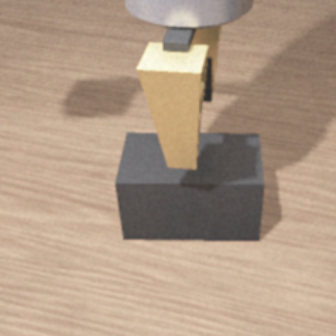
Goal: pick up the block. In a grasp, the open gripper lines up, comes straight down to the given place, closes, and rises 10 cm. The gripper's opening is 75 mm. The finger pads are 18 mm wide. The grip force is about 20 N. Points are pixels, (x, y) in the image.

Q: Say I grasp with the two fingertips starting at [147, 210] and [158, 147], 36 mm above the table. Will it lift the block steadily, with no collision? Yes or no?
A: Yes
